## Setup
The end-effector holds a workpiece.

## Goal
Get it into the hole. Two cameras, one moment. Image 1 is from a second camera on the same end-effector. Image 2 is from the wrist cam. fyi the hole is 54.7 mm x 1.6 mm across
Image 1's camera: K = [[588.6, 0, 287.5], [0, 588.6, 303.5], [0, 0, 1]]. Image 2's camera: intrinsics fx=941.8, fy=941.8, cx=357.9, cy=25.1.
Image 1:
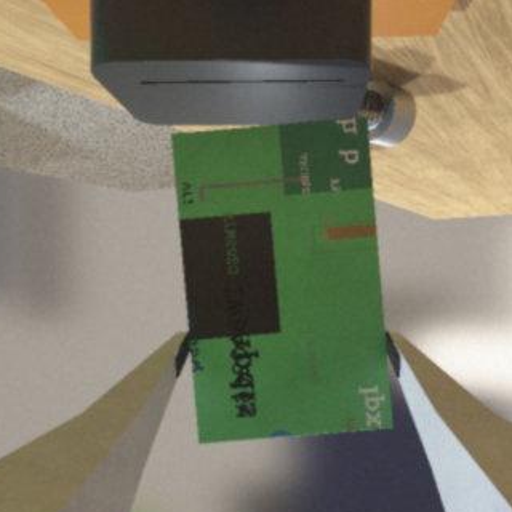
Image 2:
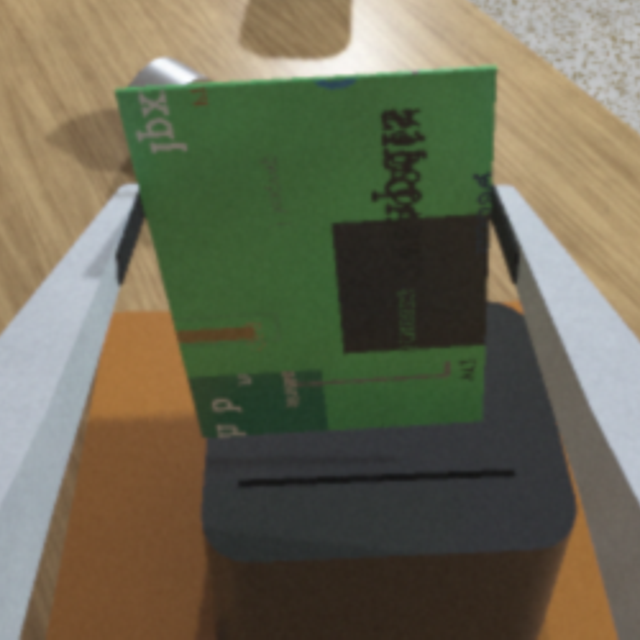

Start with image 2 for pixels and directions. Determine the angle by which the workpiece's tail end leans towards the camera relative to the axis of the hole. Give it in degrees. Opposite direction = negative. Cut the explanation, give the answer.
0.8
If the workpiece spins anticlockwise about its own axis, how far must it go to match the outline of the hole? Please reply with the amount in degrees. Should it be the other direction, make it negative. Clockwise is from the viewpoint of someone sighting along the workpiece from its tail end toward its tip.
1.4
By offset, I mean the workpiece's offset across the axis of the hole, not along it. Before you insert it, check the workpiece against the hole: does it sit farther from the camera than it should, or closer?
Farther
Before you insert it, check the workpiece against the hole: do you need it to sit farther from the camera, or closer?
Closer
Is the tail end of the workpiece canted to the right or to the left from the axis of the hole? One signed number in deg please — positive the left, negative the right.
4.7
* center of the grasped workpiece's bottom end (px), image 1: (269, 125)
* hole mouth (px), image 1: (241, 81)
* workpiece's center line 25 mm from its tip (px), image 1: (277, 216)
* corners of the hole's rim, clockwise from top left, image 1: (142, 81), (341, 79), (341, 81), (143, 83)
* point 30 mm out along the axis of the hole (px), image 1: (242, 194)
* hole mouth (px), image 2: (377, 478)
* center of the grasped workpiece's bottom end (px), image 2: (342, 428)
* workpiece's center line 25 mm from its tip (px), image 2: (333, 347)
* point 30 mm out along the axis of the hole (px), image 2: (385, 385)
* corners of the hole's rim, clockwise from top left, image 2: (241, 479), (510, 469), (512, 476), (241, 487)
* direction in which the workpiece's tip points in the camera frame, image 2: [0.05, 0.82, 0.57]
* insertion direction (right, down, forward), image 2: [-0.03, 0.82, 0.57]
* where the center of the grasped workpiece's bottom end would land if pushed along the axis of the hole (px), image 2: (340, 458)
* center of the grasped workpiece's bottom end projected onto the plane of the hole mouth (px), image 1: (269, 86)
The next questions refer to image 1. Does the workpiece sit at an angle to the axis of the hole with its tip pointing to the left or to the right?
left
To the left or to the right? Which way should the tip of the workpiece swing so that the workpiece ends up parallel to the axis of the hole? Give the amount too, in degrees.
4.8° right
